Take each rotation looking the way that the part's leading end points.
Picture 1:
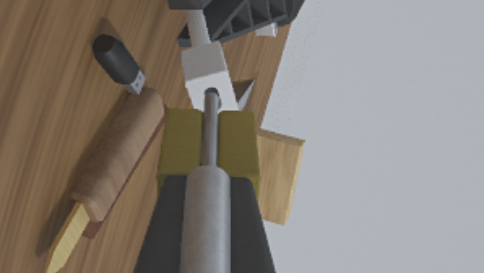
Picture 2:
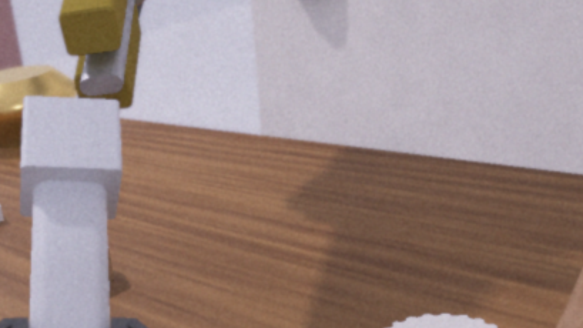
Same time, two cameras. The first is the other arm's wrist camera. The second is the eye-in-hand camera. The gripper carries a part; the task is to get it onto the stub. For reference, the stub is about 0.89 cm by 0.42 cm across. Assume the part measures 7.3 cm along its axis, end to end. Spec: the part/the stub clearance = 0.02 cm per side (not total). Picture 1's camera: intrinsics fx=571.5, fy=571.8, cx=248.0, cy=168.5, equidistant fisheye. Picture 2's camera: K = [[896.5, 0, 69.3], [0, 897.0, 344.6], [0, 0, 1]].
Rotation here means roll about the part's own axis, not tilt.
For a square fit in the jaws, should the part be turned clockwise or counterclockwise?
Counterclockwise

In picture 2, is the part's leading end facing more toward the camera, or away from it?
Away
